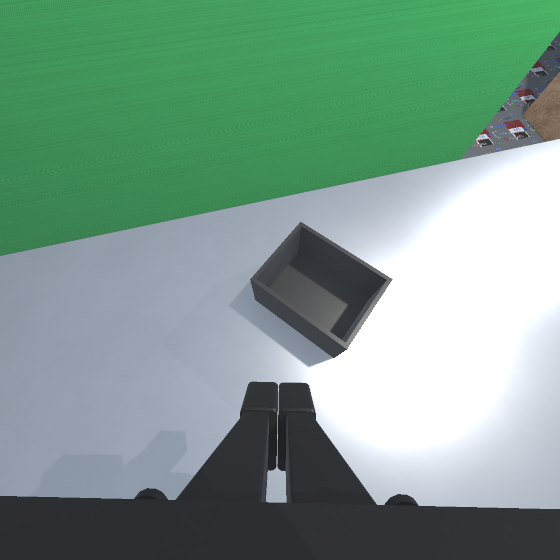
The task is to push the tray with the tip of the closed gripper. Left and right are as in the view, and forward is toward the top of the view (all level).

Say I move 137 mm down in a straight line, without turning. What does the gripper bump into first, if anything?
Nothing
